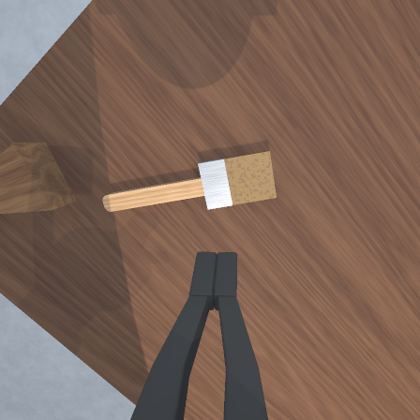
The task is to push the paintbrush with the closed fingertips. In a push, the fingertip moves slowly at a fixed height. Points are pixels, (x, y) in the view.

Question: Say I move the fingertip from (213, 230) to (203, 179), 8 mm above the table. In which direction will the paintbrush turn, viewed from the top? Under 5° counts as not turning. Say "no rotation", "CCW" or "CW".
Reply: no rotation
